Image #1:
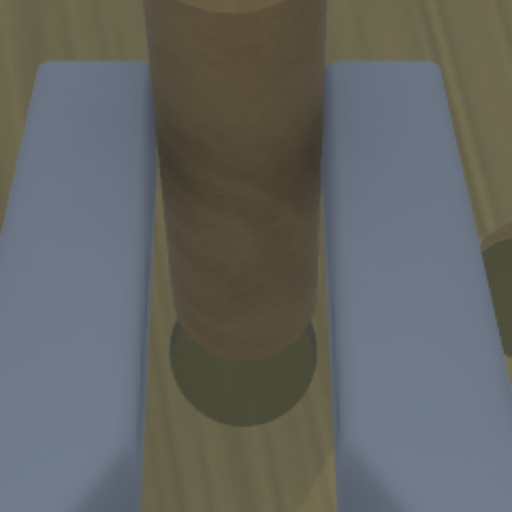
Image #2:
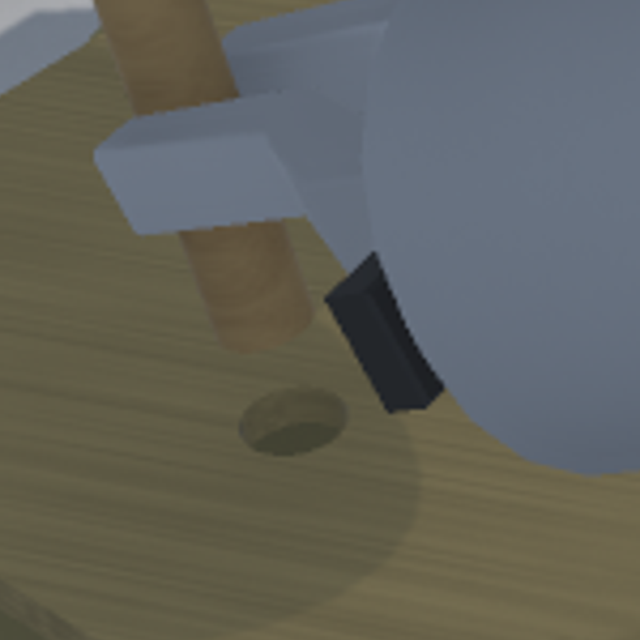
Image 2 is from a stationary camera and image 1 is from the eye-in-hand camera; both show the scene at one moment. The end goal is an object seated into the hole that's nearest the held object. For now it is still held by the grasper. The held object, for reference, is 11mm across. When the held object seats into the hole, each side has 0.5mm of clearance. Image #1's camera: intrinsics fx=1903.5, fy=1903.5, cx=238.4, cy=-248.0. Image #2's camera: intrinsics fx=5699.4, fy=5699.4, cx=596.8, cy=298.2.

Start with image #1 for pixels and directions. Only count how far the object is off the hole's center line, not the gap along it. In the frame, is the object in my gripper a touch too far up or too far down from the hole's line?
up
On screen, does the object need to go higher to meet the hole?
No
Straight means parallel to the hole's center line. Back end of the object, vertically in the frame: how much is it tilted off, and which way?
10°, up
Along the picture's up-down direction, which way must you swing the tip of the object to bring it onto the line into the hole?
Upward
